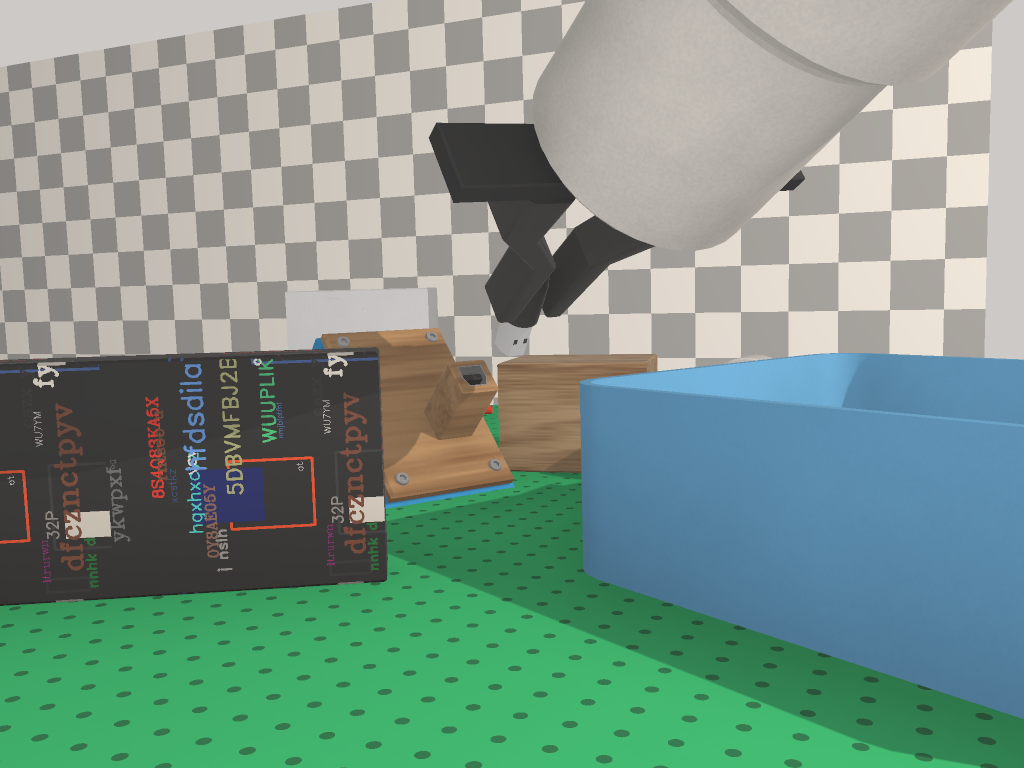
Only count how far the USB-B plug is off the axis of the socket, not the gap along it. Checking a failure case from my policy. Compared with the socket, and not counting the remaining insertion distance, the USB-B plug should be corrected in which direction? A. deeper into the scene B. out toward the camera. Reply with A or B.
B
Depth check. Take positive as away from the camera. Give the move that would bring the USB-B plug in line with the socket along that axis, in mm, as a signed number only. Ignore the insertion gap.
-6
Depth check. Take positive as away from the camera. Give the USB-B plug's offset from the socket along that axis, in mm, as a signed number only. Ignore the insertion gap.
+6
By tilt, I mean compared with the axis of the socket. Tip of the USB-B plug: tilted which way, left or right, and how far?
10.6° to the right
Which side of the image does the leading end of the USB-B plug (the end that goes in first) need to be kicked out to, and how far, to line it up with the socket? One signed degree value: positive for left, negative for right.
10.6°
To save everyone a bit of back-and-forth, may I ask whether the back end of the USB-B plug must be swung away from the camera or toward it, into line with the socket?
Toward
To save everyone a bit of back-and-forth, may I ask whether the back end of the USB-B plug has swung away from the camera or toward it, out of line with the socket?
Away
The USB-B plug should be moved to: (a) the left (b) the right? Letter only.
a
